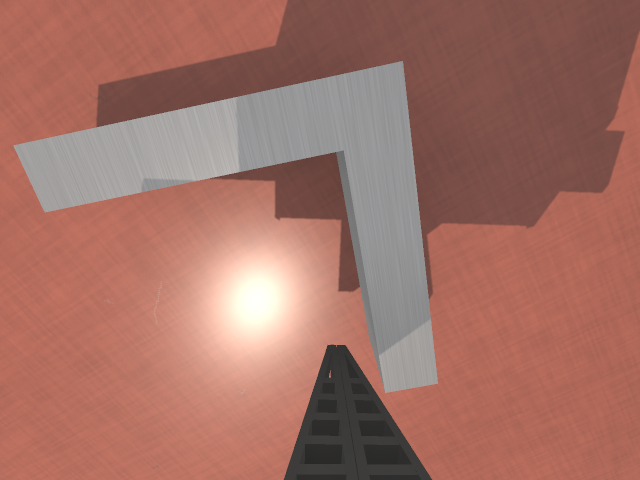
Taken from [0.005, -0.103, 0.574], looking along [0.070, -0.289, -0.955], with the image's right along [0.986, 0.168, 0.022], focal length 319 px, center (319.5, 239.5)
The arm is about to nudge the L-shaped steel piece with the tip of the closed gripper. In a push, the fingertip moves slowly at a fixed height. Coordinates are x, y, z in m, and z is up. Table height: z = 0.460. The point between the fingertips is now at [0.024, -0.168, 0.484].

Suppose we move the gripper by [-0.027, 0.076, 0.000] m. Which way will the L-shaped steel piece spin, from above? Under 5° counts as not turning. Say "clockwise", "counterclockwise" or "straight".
straight

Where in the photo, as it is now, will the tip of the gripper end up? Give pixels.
[287, 88]

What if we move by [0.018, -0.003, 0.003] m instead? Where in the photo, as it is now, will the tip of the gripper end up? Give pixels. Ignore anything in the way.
[387, 371]

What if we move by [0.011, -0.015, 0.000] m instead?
[358, 390]

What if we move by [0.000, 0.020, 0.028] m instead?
[360, 354]

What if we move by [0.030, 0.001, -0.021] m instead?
[405, 324]
